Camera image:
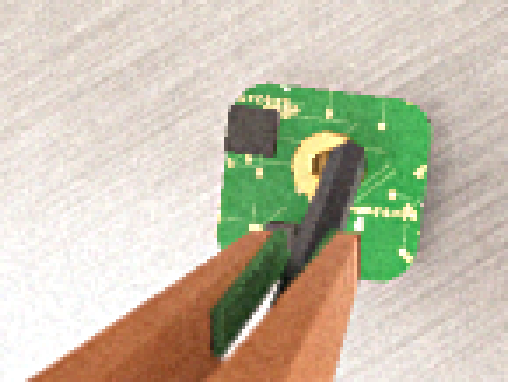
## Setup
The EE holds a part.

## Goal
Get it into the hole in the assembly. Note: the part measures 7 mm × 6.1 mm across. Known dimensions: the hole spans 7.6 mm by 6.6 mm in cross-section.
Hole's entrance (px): [326, 166]
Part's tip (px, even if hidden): [349, 156]
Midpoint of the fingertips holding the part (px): [308, 248]
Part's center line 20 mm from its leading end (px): [333, 200]
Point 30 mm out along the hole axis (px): [297, 168]
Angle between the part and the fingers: 9°
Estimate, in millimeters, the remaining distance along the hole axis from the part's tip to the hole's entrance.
Can't tell exactly from nearly end-on: about 18 to 46 mm. A look from the side would settle it.
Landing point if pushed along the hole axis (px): [379, 155]
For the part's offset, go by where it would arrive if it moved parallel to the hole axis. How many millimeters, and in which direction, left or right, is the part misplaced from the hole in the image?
11.5 mm, right
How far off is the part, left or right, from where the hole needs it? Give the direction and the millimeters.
11.5 mm right
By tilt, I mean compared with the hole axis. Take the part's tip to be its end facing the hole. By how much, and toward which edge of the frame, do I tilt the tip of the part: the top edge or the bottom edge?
22° toward the bottom edge
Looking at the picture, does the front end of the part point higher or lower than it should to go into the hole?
higher
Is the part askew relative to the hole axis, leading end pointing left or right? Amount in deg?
1° left
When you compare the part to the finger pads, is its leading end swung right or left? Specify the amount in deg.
2° left
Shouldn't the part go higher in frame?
No
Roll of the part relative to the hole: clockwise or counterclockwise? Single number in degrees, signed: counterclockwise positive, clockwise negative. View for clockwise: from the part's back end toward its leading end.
+6
